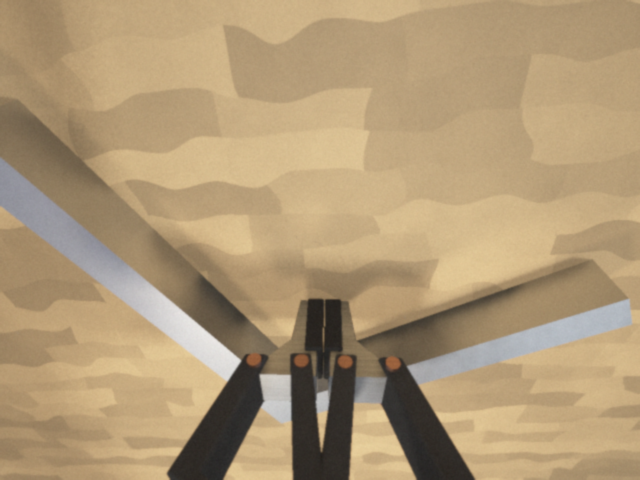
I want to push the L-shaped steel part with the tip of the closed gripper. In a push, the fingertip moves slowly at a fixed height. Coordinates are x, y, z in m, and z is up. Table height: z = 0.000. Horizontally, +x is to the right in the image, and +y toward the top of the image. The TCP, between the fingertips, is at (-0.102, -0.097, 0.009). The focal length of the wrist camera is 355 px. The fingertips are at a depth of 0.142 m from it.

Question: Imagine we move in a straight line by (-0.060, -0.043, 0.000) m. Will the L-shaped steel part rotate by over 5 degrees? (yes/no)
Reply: no

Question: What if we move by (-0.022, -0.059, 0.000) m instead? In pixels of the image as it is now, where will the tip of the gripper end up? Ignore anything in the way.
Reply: (279, 393)
